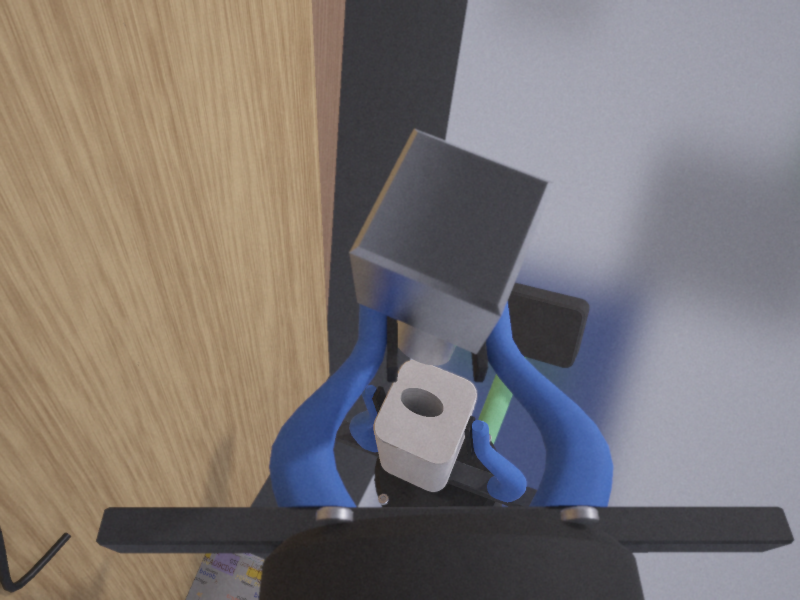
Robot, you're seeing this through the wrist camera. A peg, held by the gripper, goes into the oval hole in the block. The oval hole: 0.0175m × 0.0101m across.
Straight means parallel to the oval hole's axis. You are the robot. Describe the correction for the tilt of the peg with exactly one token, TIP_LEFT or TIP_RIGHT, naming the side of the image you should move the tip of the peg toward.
TIP_RIGHT

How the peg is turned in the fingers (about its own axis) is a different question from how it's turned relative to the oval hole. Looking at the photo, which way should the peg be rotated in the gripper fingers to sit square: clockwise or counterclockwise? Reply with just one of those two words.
counterclockwise

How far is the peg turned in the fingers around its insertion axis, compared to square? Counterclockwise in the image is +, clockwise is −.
-24°

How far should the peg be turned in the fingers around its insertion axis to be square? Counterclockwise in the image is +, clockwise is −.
24°

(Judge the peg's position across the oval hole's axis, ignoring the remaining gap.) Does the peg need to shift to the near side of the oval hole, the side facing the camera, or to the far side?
far

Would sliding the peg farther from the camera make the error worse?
No

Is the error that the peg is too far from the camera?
No

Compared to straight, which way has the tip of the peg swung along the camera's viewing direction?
Away from the camera
